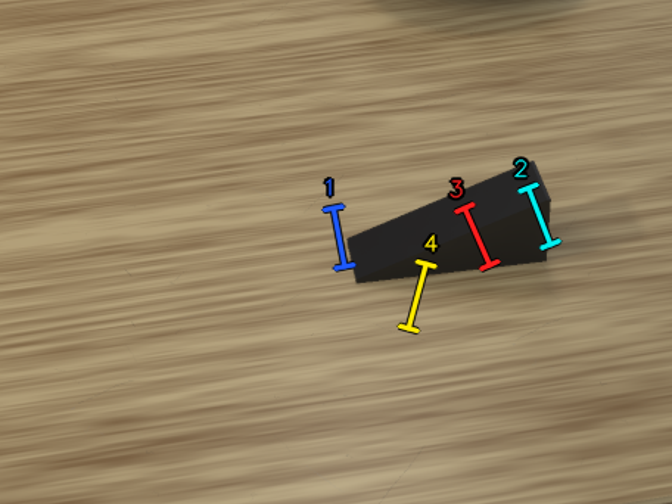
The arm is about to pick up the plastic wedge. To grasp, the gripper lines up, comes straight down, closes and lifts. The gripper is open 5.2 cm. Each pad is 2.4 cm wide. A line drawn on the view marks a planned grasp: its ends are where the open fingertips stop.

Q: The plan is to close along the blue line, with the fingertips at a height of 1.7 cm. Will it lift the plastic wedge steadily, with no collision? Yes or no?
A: No
